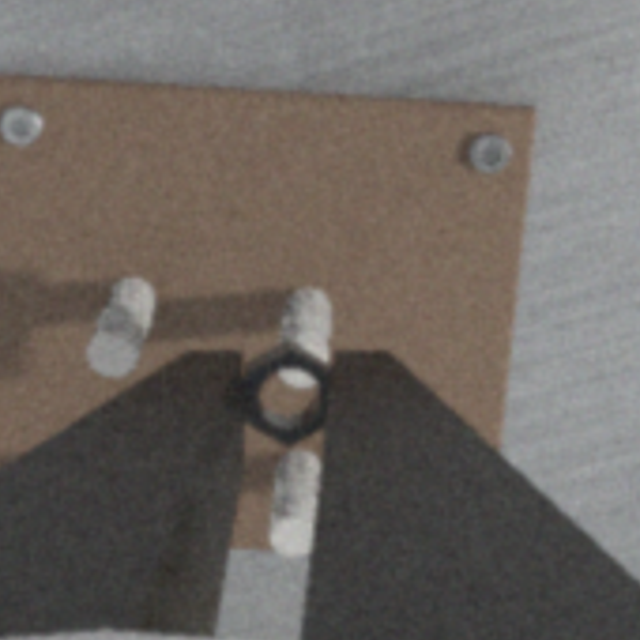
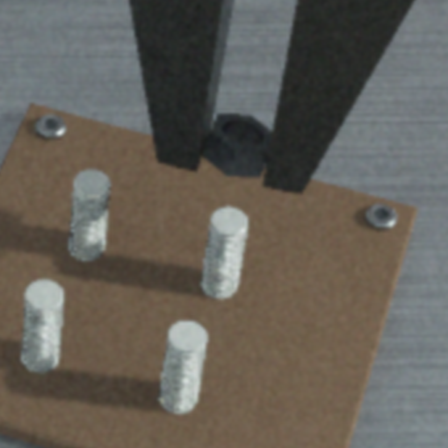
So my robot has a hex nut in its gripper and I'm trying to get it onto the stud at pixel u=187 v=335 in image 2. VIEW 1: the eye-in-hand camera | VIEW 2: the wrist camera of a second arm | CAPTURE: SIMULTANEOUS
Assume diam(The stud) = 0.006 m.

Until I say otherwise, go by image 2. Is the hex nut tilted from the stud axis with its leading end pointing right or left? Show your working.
Leading end at (234, 158)
10 mm back along its center line: (252, 107)
If it were straight, that would be at (241, 114)
The difference has a component of 9.9 px right
At about 6.66 px/mm, that's 9.9 / 6.66 = 1.5 mm
Its rear end leans asin(1.5 / 10) = 9° that way, so its leading end points left
=> Left
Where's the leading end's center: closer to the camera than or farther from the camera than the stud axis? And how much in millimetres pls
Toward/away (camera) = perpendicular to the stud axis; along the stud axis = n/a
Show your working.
Image 2: leading end at (234, 158), stud at (187, 335)
Image 1: leading end at (286, 387), stud at (292, 537)
Let g be the gap along the axis, d the offset away from image 2's camera, and s the offset to the right in image 2
s ≈ 2.7 mm
In image 2 it looks 28.0 mm out along the axis: 0.61 g + 0.79 d - 0.01 s = 28.0
In image 1 it looks -16.3 mm out along the axis: 0.56 g - 0.81 d - 0.15 s = -16.3
Solving: g = 10.8 mm, d = 27.1 mm
=> Farther, 27.1 mm
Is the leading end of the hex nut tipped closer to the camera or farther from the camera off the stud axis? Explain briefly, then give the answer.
Leading end at (234, 158)
10 mm back along its center line: (252, 107)
If it were straight, that would be at (241, 114)
The difference has a component of 10.4 px farther from the camera
At about 4.77 px/mm, that's 10.4 / 4.77 = 2.2 mm
Its rear end leans asin(2.2 / 10) = 13° that way, so its leading end points closer to the camera
=> Closer
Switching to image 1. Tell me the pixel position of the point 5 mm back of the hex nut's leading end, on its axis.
(289, 399)
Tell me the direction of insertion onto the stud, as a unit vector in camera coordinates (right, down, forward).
[-0.01, -0.35, 0.94]
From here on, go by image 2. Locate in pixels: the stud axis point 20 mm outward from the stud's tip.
(200, 250)
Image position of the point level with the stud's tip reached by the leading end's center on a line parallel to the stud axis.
(226, 204)
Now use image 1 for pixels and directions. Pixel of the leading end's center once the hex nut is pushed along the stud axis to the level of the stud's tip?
(291, 343)
